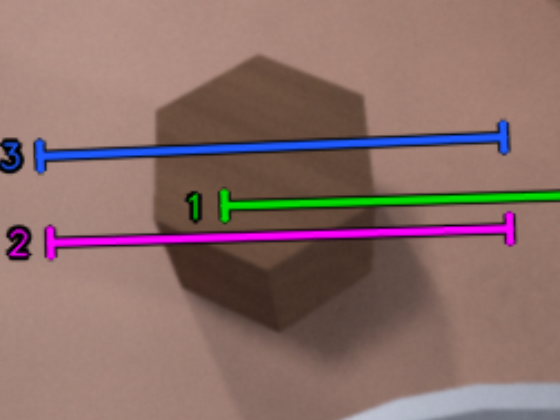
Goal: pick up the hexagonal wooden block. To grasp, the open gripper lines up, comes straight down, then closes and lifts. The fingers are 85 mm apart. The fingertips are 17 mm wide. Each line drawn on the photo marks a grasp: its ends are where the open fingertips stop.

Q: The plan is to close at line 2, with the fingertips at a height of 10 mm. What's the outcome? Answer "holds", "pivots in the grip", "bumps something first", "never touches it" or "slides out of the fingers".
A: holds
